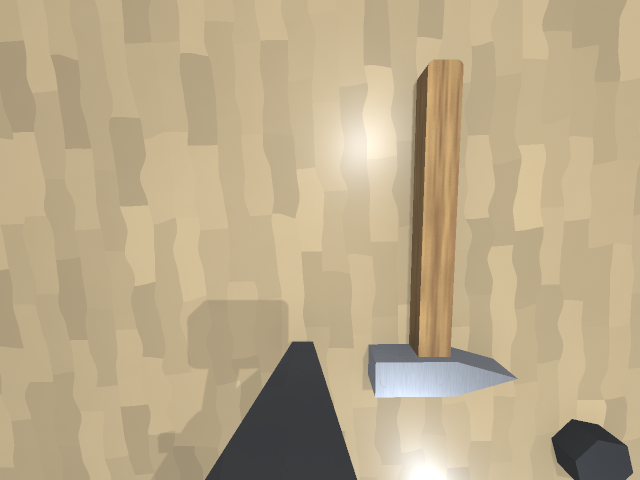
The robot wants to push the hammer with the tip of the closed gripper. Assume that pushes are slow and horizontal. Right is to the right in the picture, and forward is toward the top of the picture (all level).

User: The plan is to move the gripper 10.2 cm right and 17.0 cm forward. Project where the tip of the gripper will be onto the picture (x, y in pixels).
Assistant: (471, 72)

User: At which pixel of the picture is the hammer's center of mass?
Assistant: (426, 351)

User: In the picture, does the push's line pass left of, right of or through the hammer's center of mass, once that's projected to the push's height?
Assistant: Left of it

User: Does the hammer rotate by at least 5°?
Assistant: Yes.
